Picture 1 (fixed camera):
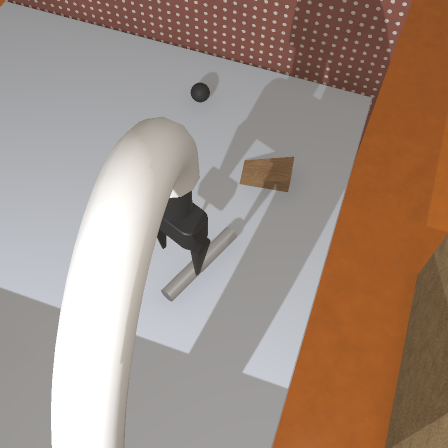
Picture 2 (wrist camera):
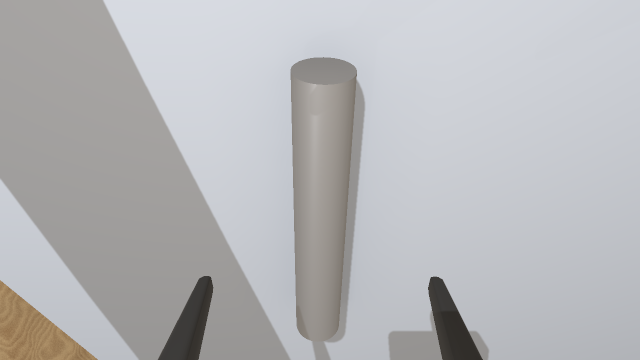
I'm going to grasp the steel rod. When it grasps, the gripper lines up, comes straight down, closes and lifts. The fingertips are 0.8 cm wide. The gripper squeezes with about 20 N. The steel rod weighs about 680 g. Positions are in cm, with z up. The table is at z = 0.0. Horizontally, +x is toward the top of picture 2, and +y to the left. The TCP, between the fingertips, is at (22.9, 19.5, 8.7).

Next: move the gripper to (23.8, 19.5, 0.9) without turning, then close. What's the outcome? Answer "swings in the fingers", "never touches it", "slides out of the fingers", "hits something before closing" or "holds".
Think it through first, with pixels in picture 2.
Open fingertips: (244, 129) and (400, 129)
Their height above the table: 0.9 cm
Way in: clear.
The fingers overlap it by 1.7 cm from their tips.
Width at the pads: 2.5 cm
Once gripped, the pads press on it head-on.
Weight: about 680 g
Center of mass: (320, 224), 5.3 cm horizontally from the middle of where it's gripped
That's more twist than the pads can resist.
Answer: swings in the fingers
